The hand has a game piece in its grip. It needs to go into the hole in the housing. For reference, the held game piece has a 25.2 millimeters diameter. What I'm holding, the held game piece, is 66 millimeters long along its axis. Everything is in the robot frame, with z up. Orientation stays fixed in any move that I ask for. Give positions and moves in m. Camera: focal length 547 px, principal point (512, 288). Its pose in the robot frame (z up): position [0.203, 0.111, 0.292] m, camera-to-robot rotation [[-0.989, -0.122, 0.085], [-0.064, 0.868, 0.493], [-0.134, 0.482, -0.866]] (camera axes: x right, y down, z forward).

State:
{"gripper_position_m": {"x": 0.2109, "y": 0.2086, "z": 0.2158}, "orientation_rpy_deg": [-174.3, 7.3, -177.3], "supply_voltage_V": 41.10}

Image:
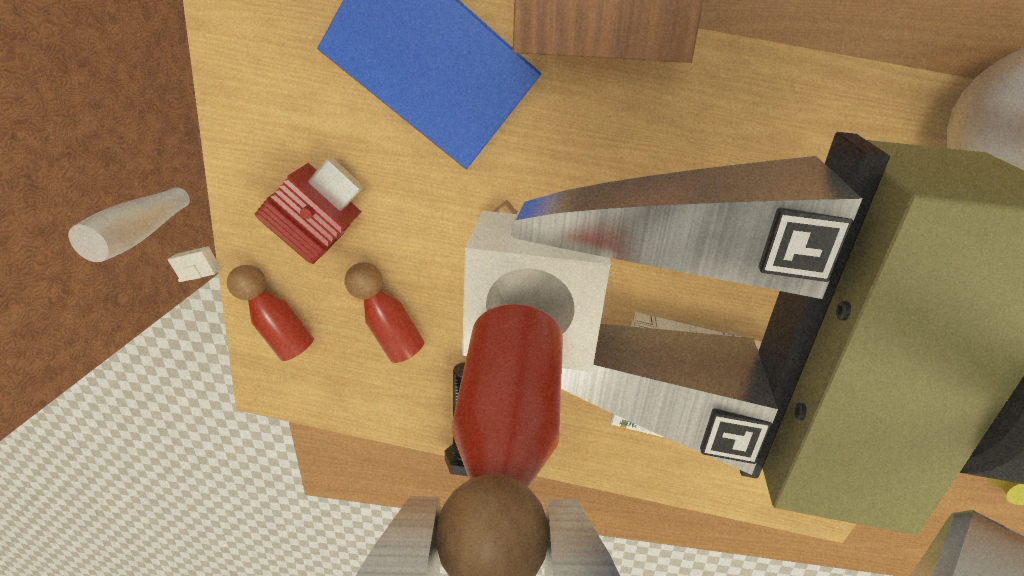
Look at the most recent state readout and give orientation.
[-174.3, 7.3, -177.3]
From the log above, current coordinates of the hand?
{"x": 0.2109, "y": 0.2086, "z": 0.2158}
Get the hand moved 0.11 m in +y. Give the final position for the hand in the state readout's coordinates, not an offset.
{"x": 0.2109, "y": 0.3186, "z": 0.2158}
